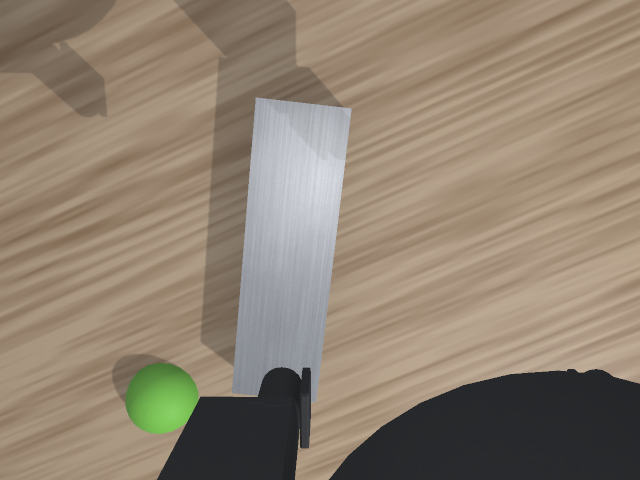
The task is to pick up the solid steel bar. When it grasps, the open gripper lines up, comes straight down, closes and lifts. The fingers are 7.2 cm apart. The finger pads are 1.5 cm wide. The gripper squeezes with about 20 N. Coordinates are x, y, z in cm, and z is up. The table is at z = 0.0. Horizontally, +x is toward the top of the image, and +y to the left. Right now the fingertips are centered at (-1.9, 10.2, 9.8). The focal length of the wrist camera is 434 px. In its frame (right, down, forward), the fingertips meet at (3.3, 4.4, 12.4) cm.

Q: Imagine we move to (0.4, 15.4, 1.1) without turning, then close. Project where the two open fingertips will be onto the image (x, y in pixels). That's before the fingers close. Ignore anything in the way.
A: (208, 251) and (360, 251)

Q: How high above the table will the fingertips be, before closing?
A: 1.1 cm

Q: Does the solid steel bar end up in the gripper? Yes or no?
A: Yes

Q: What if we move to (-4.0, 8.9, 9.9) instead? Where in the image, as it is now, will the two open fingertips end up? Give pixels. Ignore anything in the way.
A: (355, 459) and (601, 461)

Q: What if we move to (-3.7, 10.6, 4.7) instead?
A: (306, 368) and (481, 369)

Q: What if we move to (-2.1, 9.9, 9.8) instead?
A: (322, 398) and (574, 400)

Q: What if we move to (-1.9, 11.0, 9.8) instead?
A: (283, 391) and (535, 393)

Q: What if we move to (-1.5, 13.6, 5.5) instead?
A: (226, 322) and (414, 323)

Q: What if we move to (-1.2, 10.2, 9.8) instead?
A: (310, 369) and (565, 371)
